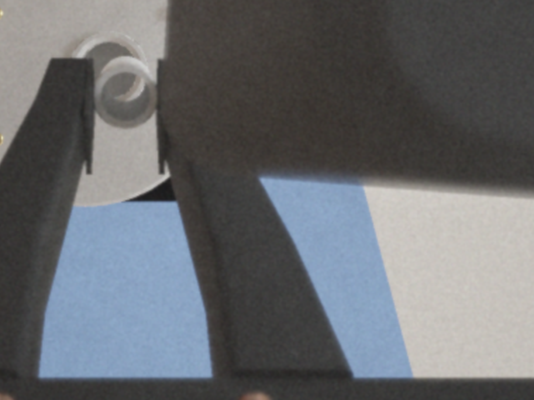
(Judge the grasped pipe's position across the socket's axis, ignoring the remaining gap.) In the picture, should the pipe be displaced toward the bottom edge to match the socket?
No

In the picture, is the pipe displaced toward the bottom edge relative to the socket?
Yes

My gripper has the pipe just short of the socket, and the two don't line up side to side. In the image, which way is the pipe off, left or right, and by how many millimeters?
Right, 5.8 mm

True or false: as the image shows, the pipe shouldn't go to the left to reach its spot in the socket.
False

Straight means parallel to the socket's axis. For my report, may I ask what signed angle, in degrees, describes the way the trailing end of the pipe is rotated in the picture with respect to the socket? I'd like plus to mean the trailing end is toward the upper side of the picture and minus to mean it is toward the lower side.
-2°

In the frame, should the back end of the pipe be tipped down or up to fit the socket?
up

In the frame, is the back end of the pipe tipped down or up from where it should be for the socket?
down
